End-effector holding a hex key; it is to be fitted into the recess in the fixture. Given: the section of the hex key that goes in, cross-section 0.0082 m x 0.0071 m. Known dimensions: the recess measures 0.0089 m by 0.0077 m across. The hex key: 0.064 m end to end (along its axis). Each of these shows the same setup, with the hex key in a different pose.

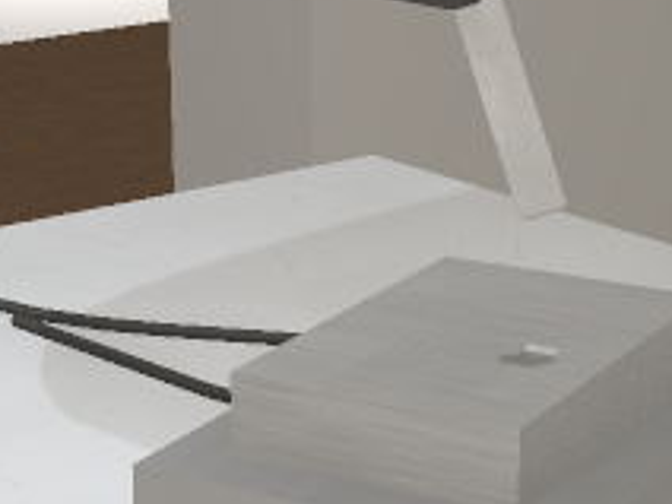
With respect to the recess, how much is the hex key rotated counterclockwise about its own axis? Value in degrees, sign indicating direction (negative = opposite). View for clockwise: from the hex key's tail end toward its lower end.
0.4

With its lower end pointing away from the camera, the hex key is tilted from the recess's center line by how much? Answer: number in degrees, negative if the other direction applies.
-10.8

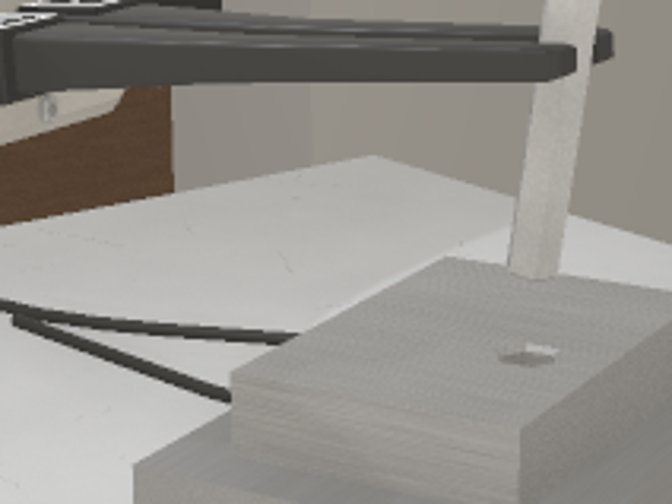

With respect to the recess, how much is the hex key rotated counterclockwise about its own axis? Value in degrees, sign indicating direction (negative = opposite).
0.0

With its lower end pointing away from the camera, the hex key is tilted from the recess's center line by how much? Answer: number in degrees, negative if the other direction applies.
5.5

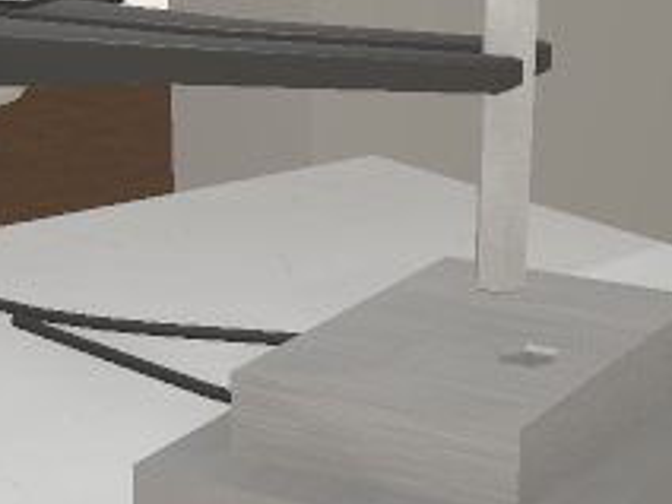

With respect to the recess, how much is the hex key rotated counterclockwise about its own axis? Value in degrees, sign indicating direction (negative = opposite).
3.0

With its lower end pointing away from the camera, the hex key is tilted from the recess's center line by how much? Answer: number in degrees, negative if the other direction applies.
1.9

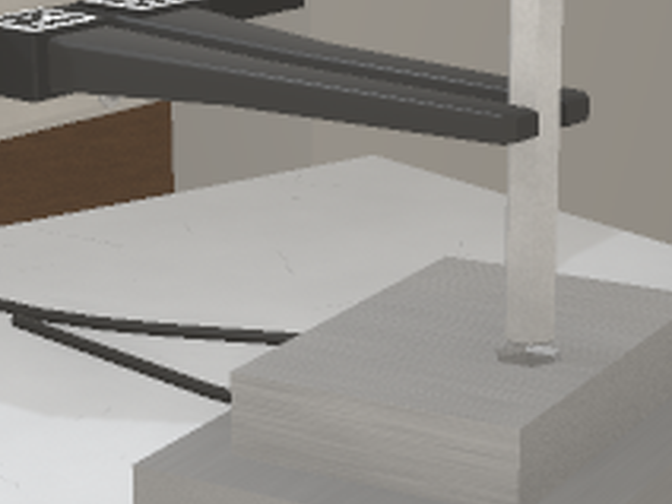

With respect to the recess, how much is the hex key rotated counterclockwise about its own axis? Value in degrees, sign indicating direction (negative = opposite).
0.0

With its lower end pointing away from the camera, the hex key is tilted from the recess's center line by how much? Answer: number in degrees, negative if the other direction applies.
-0.4

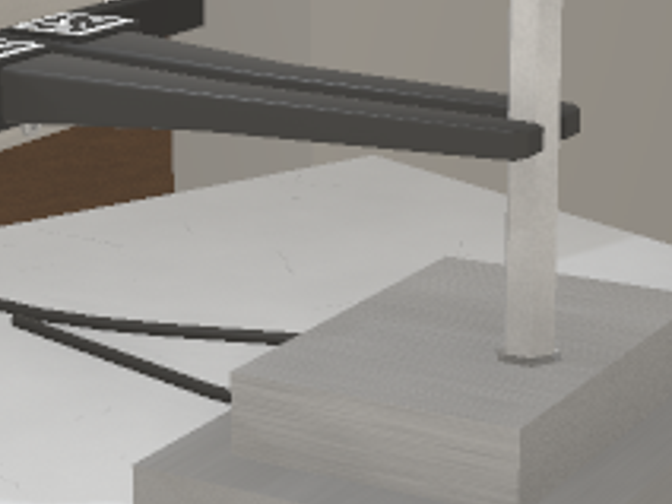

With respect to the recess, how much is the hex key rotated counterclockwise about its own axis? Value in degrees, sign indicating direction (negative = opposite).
0.0

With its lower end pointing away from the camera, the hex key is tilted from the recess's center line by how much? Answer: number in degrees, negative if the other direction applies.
0.0

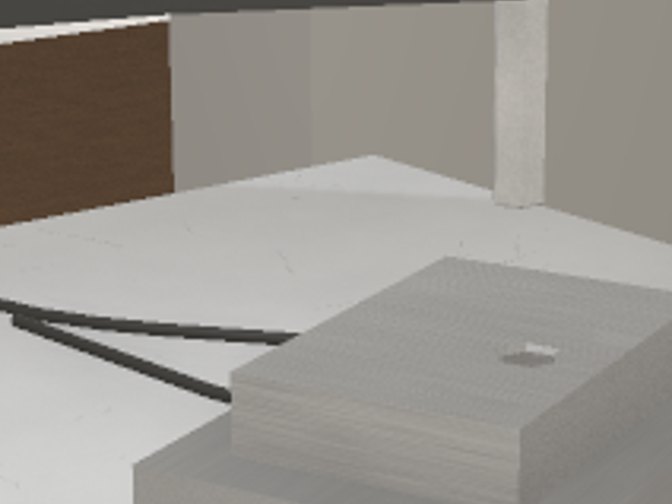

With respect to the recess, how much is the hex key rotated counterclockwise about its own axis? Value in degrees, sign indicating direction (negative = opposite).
1.7

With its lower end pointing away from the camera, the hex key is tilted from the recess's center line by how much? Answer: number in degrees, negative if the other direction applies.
0.0

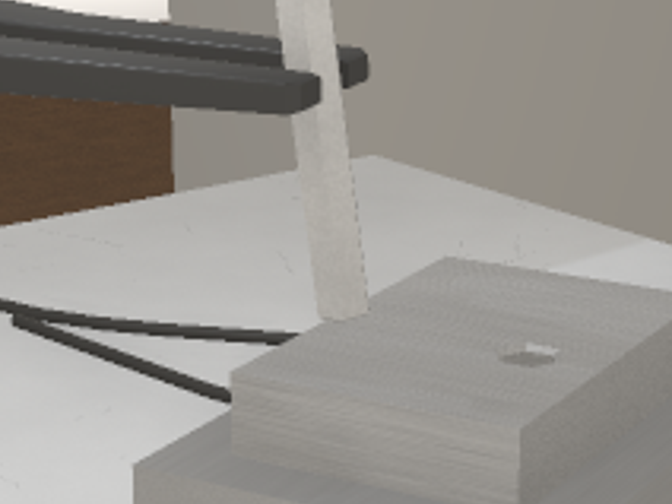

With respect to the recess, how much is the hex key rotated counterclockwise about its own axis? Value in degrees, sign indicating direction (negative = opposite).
0.0

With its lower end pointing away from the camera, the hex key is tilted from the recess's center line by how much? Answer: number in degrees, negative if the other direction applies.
4.4

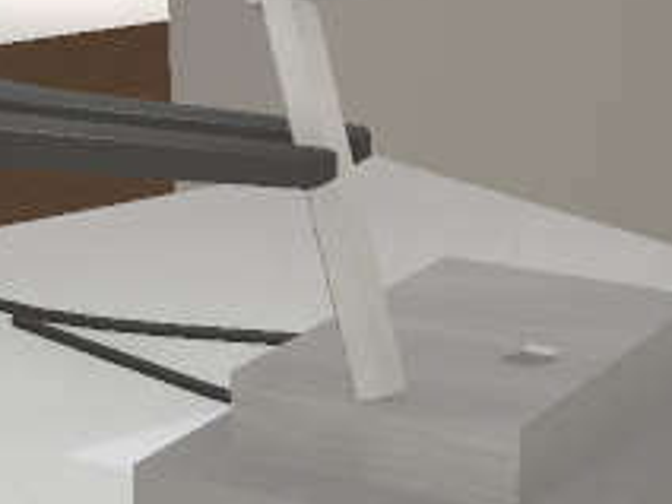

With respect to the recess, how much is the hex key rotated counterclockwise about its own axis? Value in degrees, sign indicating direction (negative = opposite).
8.3

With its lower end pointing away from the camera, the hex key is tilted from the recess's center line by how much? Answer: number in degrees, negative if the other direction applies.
-5.4
